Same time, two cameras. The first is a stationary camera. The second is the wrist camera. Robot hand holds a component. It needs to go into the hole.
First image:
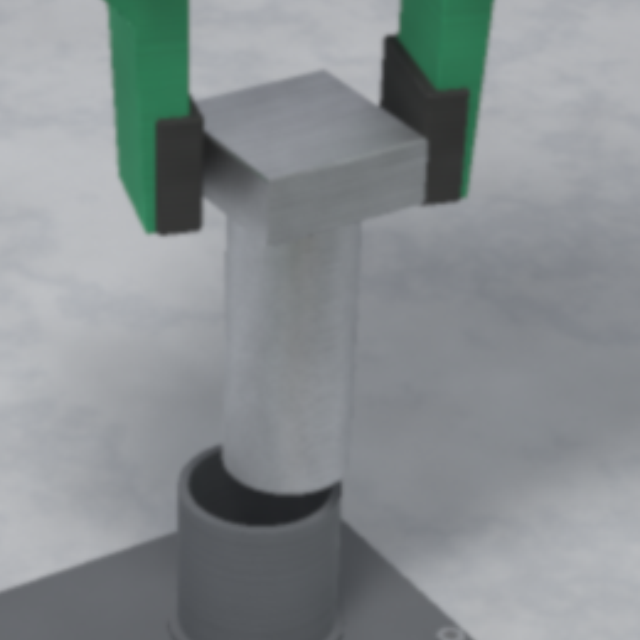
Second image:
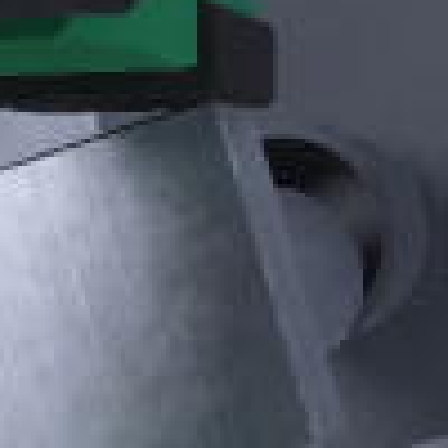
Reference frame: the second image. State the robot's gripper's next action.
Shift the component 5.3 mm toward the top of the picture. Then guide it straight in.
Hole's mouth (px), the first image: [259, 484]
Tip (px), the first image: [286, 457]
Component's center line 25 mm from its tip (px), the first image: [290, 348]
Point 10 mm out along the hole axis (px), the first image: [261, 442]
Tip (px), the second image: [271, 280]
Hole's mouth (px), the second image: [280, 239]
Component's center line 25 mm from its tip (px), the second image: [226, 291]
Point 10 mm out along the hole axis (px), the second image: [264, 241]
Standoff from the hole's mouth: 5.7 mm
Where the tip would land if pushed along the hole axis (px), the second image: [281, 277]
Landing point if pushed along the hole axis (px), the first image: [285, 481]
